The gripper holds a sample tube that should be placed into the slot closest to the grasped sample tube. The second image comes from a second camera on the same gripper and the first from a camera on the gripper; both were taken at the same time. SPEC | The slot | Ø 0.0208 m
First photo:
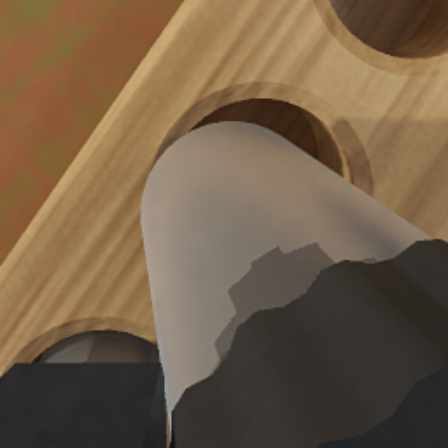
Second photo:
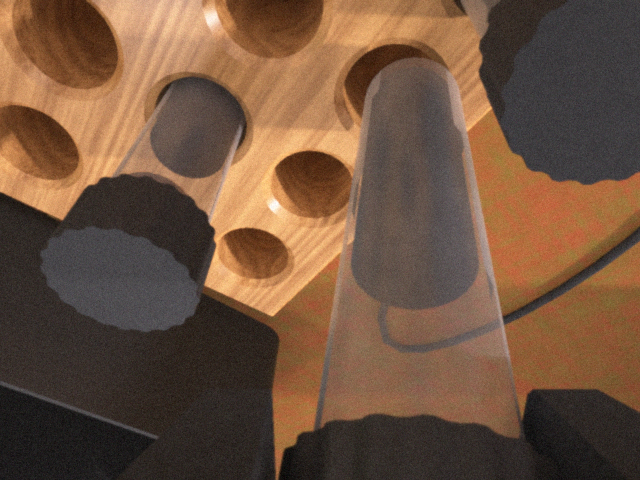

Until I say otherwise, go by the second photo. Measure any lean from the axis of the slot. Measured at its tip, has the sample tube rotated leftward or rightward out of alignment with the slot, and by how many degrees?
Rightward, 4°

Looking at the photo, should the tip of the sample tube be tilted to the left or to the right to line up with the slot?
To the left.

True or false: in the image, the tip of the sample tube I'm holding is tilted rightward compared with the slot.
True

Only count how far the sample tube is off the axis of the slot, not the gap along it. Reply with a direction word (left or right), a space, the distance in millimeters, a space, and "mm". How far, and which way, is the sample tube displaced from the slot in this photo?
right 3.7 mm

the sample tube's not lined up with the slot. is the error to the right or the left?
to the right

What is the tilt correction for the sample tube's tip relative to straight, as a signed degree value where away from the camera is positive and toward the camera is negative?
-3°
